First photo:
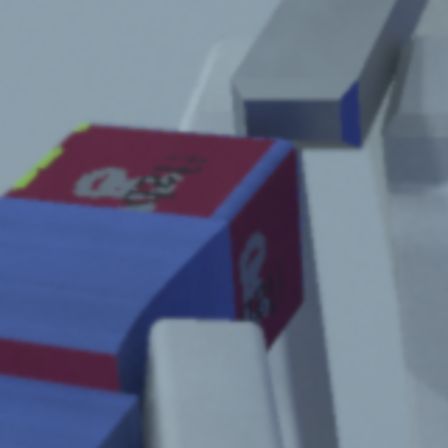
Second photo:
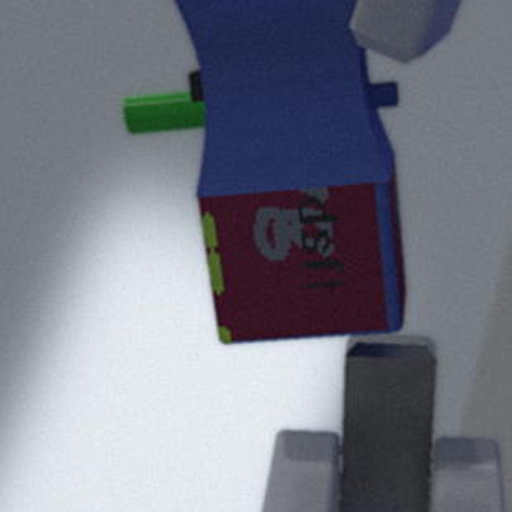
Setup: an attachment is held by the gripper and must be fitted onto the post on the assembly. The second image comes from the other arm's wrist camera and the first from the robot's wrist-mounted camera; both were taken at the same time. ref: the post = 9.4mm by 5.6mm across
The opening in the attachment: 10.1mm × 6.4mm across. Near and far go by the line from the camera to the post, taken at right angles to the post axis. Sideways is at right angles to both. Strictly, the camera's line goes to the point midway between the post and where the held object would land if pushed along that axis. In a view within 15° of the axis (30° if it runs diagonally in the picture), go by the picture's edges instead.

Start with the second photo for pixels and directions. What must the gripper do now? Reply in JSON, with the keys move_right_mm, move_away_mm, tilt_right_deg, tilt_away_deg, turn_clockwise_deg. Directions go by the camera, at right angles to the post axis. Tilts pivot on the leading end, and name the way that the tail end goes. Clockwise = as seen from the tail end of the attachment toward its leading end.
{"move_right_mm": 7.5, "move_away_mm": 5.8, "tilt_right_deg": 8, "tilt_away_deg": 1, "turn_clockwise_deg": -2}
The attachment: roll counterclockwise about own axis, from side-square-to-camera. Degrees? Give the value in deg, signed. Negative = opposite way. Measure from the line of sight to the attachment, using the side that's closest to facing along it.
-8
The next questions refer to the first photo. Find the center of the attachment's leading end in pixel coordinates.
(190, 213)
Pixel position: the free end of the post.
(292, 119)
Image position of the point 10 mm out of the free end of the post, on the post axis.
(264, 171)
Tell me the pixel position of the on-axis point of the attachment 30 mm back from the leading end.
(14, 410)
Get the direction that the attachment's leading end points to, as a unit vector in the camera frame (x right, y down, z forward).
[0.47, -0.39, 0.79]
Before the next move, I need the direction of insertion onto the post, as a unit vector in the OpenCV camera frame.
[0.36, -0.38, 0.85]
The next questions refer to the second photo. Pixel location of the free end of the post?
(391, 338)
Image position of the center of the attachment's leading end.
(317, 317)
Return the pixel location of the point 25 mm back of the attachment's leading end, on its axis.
(286, 53)
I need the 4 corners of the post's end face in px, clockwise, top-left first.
(357, 332), (425, 335), (426, 345), (356, 341)
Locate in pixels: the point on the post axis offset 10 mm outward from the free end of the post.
(395, 243)
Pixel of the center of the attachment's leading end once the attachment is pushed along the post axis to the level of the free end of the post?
(316, 354)
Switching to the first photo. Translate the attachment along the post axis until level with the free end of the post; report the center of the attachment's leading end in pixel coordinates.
(202, 193)
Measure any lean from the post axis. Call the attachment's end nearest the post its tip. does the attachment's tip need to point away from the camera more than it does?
yes
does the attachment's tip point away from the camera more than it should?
no
